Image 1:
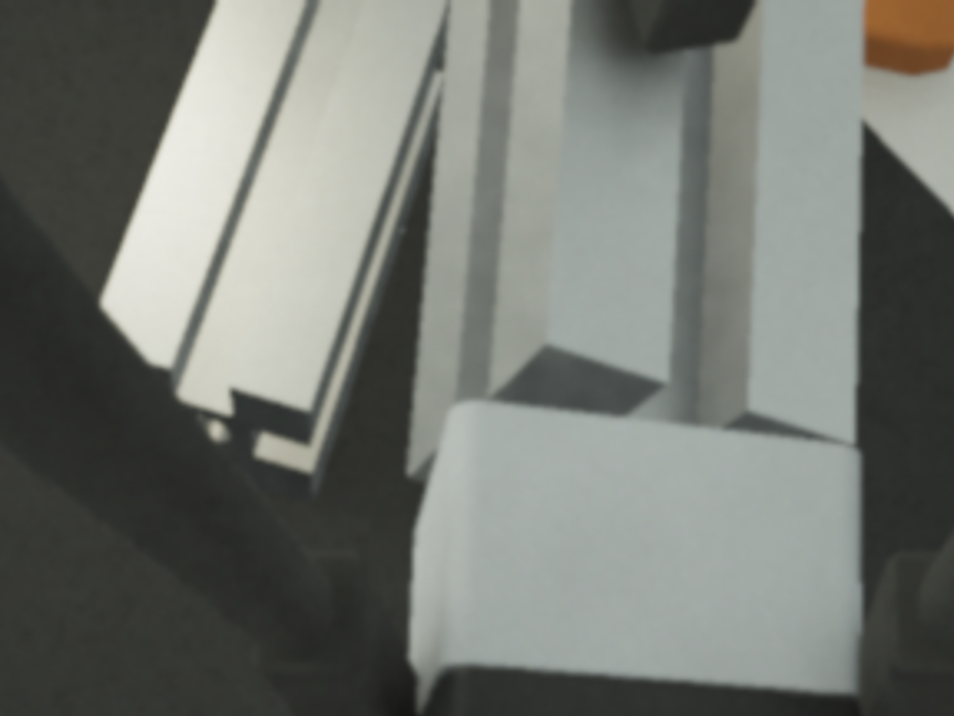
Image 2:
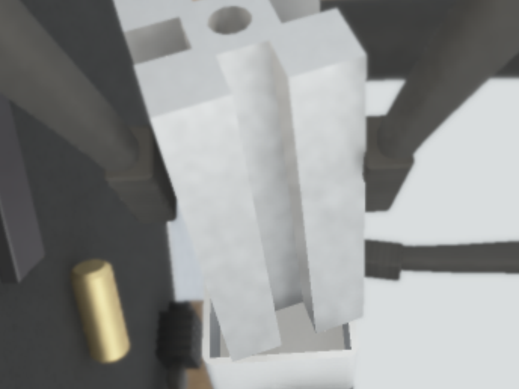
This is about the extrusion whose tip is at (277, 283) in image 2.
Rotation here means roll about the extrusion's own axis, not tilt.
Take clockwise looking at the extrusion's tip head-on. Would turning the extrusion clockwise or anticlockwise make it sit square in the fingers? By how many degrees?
anticlockwise, 16°
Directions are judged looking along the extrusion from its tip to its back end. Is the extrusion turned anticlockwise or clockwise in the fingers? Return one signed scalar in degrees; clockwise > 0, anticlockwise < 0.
16
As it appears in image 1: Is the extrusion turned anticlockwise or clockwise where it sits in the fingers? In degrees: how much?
clockwise, 16°
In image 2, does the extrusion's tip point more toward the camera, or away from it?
away
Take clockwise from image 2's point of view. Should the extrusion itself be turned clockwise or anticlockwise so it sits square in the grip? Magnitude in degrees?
clockwise, 16°
